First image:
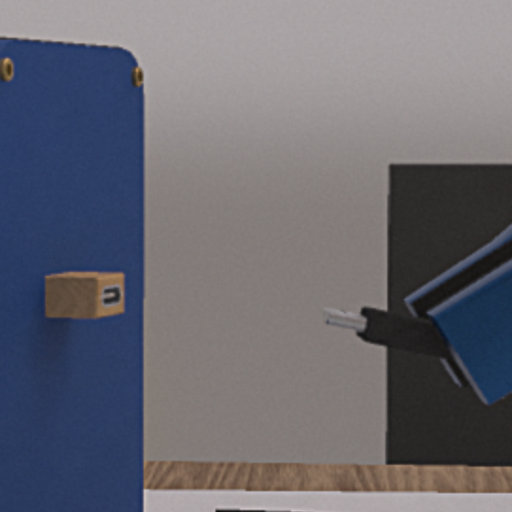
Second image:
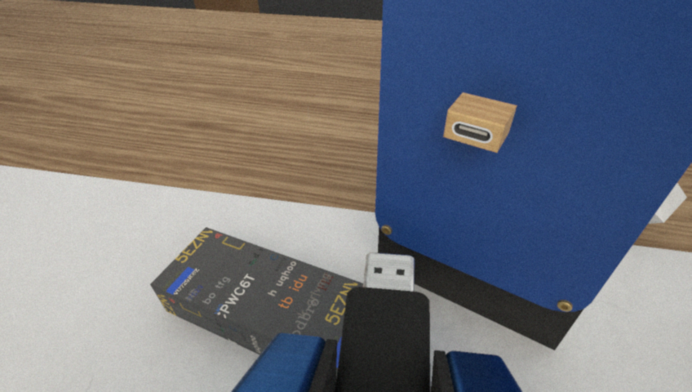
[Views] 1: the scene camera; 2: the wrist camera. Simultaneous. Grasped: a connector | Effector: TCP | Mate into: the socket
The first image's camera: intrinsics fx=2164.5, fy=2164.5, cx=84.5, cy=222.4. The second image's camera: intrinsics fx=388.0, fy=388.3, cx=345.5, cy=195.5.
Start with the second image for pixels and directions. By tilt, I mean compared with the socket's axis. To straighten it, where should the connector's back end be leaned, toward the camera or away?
It should be leaned toward the camera.
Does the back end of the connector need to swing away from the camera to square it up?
No
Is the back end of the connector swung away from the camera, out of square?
Yes
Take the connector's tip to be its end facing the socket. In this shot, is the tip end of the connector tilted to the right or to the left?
It's tilted to the left.
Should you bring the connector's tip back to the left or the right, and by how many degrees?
The right, 27.3°
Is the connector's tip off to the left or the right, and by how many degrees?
The left, 27.3°
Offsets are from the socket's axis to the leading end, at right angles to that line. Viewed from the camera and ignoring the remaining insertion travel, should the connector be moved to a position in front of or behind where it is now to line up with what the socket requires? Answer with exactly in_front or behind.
in_front
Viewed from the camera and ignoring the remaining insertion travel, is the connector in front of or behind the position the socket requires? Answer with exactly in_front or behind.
behind
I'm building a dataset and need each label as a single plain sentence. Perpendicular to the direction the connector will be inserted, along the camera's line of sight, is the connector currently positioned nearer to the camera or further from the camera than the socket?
It is positioned further from the camera.
